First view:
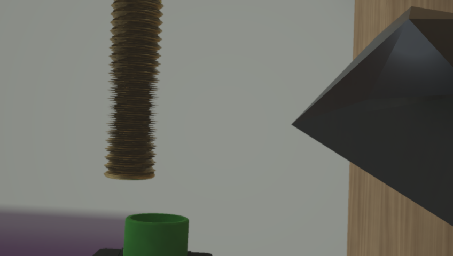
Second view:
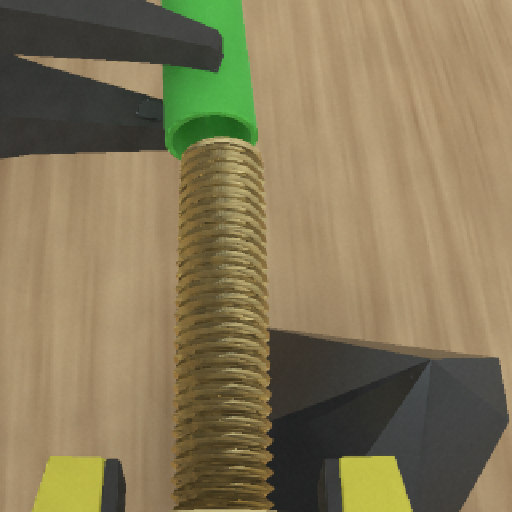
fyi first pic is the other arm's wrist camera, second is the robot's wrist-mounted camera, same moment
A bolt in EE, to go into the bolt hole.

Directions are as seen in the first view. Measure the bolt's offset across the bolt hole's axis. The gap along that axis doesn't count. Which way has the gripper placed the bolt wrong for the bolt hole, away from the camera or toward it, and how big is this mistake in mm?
Away from the camera, 2.8 mm.

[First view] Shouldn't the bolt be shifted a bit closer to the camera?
Yes

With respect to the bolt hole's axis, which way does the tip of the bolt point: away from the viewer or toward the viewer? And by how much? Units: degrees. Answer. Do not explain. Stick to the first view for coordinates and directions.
4° away

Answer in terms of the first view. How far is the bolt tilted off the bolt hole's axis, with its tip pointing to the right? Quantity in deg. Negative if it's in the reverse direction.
+1

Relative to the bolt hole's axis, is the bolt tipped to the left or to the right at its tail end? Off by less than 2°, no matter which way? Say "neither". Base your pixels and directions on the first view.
neither

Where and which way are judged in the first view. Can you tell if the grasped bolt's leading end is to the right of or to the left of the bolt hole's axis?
left

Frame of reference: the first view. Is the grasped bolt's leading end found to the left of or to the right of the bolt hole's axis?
left
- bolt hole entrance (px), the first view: (157, 217)
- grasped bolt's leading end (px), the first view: (129, 176)
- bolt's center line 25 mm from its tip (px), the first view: (133, 95)
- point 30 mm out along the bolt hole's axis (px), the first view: (163, 120)
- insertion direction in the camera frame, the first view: [-0.05, 1.00, -0.04]
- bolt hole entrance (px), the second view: (211, 140)
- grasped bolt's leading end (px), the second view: (221, 160)
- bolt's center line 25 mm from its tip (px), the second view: (221, 278)
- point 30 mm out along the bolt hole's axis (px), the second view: (221, 268)
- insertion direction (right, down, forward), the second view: [-0.07, -0.88, 0.47]
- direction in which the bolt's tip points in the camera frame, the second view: [0.00, -0.88, 0.47]
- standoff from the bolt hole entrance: 12.1 mm
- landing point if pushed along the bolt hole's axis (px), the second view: (217, 111)
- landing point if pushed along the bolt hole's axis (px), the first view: (127, 215)
